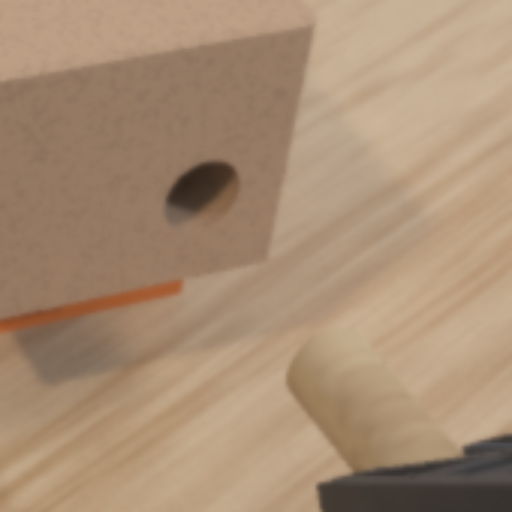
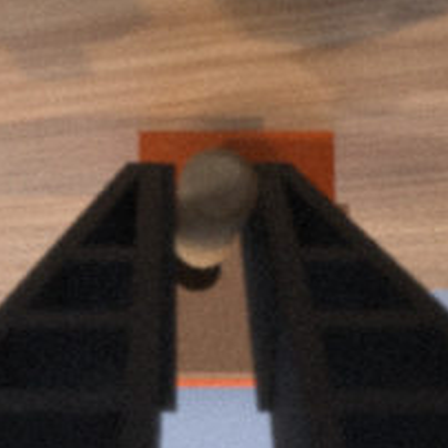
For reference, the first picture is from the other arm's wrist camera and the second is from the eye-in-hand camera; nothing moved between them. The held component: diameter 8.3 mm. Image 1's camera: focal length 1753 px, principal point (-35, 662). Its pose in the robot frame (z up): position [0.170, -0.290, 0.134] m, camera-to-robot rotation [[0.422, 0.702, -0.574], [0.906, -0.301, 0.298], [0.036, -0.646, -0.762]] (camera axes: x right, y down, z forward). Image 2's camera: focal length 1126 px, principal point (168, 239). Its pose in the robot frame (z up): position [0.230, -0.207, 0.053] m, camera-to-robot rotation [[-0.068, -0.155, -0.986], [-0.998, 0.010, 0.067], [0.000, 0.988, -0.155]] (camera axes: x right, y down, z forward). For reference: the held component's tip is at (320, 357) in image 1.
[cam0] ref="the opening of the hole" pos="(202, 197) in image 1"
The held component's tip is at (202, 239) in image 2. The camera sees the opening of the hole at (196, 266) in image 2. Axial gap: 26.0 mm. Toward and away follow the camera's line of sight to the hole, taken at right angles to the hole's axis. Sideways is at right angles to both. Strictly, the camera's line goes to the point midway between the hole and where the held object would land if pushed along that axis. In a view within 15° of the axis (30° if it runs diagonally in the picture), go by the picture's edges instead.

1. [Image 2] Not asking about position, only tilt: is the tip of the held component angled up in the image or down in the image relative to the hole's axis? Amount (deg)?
2° up

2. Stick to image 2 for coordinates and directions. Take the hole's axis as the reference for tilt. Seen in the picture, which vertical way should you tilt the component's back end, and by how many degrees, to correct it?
Up, 2°

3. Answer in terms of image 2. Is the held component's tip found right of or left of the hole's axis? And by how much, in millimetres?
0.2 mm right
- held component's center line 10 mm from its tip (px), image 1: (373, 422)
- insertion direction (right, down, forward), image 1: [-0.36, -0.72, 0.59]
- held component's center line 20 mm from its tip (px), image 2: (207, 221)
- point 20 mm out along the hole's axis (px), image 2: (199, 249)
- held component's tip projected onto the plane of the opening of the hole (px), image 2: (197, 263)
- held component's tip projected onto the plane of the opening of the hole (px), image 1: (199, 202)
